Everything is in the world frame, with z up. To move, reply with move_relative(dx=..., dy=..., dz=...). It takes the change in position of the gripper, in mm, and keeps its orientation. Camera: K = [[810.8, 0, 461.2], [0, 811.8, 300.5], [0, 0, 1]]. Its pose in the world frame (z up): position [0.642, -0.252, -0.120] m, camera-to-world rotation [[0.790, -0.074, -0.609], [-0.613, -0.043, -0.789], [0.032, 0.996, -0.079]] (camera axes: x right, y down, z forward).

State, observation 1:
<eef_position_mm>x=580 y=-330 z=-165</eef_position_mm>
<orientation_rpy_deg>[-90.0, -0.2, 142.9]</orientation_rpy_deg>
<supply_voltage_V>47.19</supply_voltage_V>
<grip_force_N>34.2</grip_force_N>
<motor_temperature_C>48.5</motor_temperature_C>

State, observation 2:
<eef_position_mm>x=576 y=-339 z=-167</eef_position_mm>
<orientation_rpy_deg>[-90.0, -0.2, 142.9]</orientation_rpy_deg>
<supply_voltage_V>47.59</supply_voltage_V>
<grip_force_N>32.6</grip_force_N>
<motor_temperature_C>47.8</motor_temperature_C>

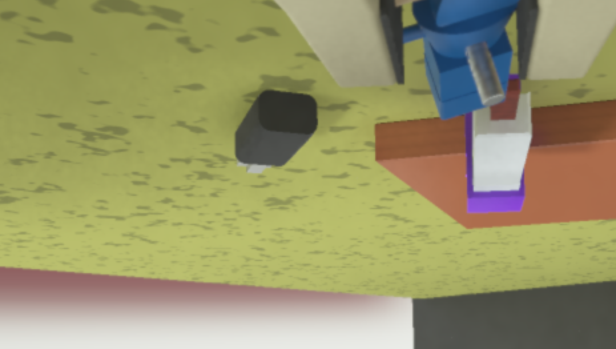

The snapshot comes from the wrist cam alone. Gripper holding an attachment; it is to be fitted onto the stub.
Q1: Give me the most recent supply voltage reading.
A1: 47.59 V
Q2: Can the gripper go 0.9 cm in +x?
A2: move_relative(dx=9, dy=0, dz=0)
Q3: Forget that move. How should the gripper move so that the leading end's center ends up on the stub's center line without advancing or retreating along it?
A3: move_relative(dx=6, dy=-5, dz=-6)
